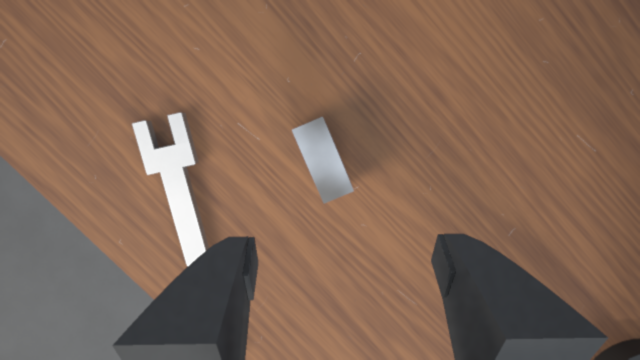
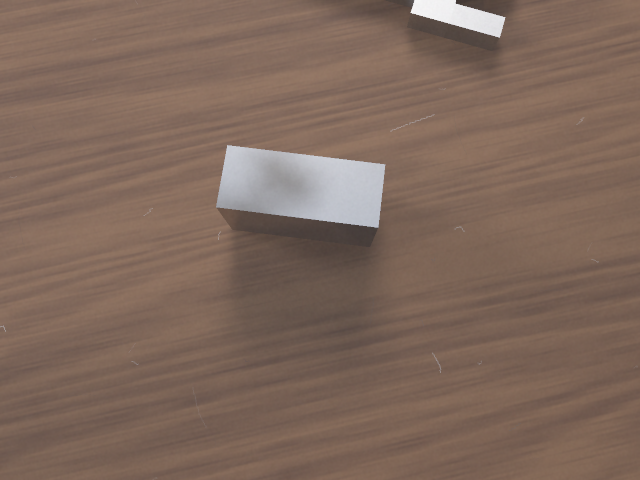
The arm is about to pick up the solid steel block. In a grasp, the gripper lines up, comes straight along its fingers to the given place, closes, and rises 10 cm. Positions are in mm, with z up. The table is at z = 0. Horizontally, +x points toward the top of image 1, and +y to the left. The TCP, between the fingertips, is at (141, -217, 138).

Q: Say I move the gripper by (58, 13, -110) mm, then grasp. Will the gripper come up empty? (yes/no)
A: yes

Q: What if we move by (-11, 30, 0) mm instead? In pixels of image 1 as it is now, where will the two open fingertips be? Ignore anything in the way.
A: (175, 280) and (350, 277)

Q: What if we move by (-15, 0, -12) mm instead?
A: (262, 275) and (423, 273)

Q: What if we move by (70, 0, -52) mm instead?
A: (270, 67) and (407, 66)

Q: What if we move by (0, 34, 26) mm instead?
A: (128, 279) and (346, 275)

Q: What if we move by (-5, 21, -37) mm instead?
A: (223, 233) and (363, 231)

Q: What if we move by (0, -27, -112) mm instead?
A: (325, 192) and (424, 191)

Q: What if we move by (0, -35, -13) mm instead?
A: (351, 238) and (513, 236)
